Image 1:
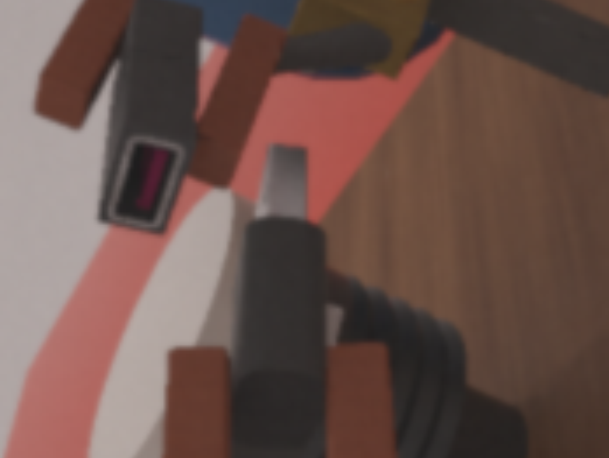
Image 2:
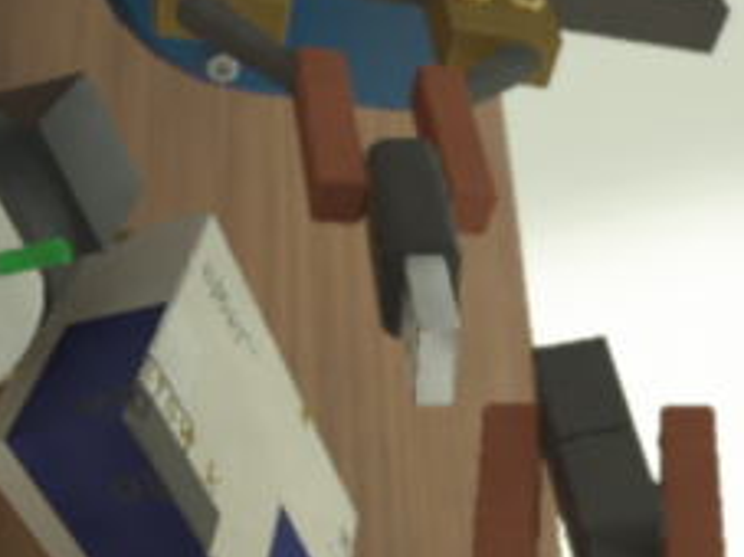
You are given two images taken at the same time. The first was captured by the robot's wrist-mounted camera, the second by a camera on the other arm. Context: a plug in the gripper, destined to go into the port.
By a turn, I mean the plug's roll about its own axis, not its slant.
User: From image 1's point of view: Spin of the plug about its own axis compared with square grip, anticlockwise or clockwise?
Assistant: clockwise
